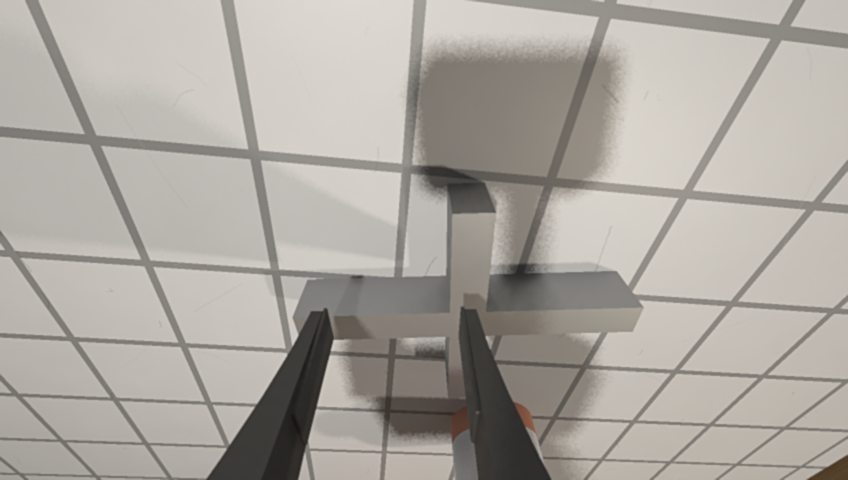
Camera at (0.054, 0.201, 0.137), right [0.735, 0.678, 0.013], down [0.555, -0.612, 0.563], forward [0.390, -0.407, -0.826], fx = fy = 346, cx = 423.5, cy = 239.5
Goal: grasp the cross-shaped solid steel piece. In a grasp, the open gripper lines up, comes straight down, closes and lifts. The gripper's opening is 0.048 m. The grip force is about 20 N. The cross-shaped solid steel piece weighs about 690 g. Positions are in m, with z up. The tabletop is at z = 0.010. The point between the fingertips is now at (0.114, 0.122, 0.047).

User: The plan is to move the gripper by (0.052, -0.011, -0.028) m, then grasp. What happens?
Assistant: It's held firmly, and lifts cleanly.

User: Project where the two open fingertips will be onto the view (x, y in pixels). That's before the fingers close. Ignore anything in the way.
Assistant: (414, 338) and (508, 337)

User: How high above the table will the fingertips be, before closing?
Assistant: 0.009 m

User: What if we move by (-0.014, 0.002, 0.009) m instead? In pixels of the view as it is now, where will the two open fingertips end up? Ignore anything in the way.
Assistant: (294, 320) and (437, 318)

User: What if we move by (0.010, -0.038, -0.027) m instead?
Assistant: (316, 331) and (413, 329)

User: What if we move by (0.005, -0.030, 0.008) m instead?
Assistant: (293, 383) and (415, 381)
